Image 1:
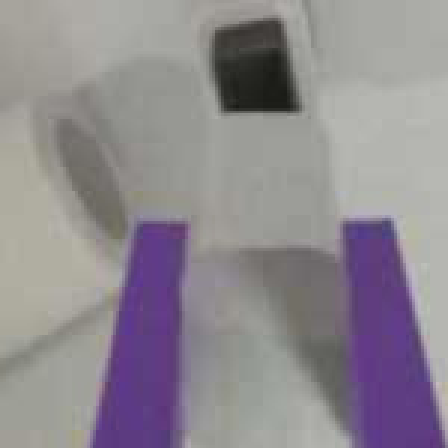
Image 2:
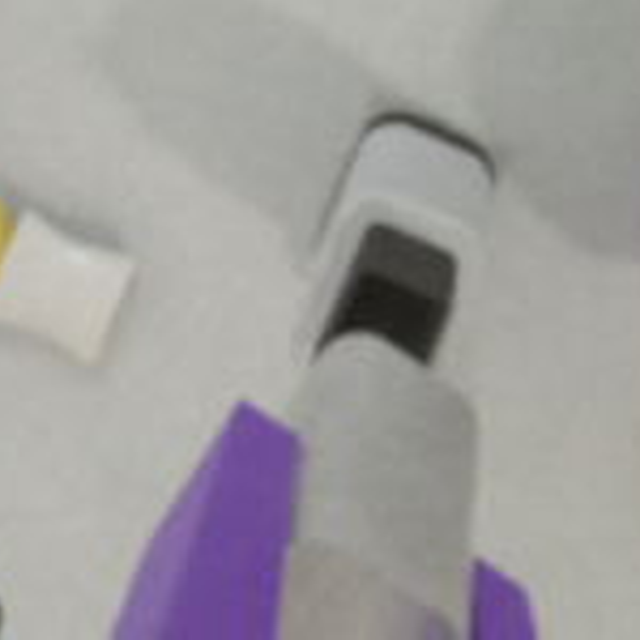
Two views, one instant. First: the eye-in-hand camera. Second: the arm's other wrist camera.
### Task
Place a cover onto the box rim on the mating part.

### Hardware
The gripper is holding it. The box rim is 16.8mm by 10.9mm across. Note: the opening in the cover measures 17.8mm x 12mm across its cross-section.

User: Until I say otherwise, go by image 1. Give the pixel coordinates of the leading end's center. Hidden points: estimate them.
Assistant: [264, 198]

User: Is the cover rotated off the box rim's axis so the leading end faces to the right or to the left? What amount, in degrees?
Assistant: 0°

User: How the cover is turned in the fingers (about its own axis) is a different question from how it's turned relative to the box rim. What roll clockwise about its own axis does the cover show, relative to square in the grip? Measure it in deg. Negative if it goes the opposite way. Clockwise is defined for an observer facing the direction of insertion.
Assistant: 0

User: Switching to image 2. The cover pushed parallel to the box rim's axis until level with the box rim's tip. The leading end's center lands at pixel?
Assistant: [381, 332]

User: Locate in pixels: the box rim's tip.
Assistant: [378, 349]

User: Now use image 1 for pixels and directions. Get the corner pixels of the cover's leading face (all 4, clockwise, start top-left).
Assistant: [196, 113], [329, 111], [331, 283], [200, 284]

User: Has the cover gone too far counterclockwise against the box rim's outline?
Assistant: No

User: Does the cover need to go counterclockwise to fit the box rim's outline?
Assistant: Yes

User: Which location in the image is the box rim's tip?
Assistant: [257, 102]

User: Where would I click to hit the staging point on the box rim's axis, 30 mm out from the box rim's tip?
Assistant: [258, 207]

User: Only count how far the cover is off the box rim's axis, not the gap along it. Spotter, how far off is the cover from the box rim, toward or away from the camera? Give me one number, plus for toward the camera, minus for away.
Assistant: -1.7 mm

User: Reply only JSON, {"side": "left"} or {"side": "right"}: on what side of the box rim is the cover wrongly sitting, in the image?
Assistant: {"side": "right"}

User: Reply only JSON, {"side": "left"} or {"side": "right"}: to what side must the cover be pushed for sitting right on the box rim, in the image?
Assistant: {"side": "left"}

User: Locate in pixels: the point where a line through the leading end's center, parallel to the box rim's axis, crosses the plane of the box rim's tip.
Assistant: [263, 113]

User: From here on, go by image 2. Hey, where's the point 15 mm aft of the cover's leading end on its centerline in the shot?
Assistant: [335, 568]

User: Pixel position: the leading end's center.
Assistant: [355, 464]

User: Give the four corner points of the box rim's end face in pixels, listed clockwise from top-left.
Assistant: [360, 255], [458, 298], [395, 443], [298, 400]

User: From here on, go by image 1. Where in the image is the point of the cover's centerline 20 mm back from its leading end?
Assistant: [265, 292]
